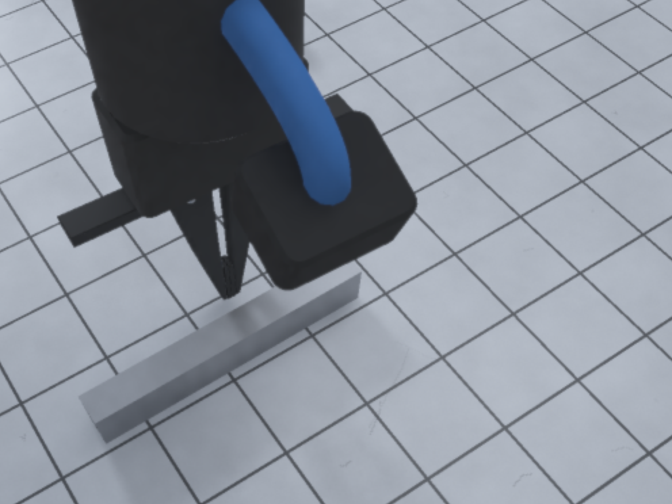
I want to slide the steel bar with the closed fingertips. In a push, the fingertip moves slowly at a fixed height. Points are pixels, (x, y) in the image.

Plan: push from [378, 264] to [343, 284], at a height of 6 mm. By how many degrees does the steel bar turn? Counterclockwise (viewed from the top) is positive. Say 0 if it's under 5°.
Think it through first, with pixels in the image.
In the image, it goes mostly left.
The center of mass is at [227, 343]. Projected to the push's height, it's at [228, 349].
The push's line passes through the center of mass.
Pushing left, through the center of mass, slides it with almost no turn.
Answer: 0
